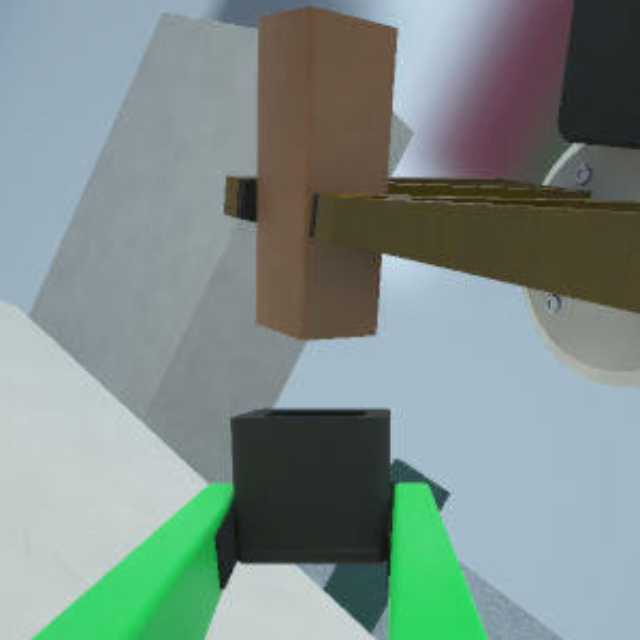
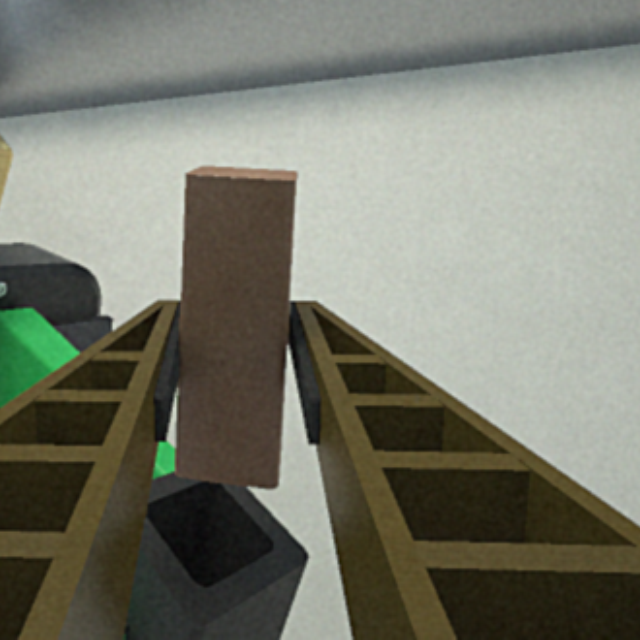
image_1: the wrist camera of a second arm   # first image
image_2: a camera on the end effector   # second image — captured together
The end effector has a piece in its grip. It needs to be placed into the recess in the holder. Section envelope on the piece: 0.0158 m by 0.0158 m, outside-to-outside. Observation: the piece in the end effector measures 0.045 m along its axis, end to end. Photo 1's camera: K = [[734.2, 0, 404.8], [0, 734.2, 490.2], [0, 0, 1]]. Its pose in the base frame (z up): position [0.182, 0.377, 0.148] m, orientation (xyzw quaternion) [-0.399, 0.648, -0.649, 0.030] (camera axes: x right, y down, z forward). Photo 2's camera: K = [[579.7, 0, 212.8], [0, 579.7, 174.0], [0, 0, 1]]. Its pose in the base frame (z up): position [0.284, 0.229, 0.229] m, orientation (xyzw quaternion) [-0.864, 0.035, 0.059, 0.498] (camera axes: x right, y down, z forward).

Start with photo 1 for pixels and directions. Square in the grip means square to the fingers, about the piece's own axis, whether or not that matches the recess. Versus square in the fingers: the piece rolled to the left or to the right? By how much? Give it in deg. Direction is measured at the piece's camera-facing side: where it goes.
7 deg left
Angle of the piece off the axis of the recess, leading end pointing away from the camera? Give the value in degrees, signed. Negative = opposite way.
+13
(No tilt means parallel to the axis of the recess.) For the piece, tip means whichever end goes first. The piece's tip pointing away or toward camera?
away
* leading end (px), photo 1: [316, 328]
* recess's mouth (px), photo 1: [317, 413]
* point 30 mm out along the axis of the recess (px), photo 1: [313, 233]
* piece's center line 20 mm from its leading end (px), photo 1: [320, 204]
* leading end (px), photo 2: [231, 453]
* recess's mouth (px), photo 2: [208, 527]
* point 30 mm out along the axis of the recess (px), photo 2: [257, 367]
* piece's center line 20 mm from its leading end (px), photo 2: [237, 331]
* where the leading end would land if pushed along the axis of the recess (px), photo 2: [208, 527]
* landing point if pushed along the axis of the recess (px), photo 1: [317, 413]
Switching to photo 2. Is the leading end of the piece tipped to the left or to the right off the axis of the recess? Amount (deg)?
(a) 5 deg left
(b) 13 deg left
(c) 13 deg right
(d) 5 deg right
c
